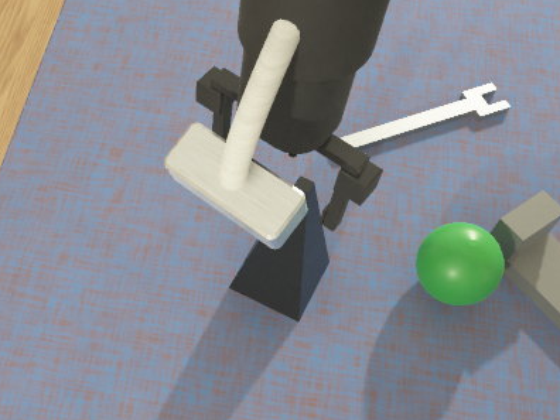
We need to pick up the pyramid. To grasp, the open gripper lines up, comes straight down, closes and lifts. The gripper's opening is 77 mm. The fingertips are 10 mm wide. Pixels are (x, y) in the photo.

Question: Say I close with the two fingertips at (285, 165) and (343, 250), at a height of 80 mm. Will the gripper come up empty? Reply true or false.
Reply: true
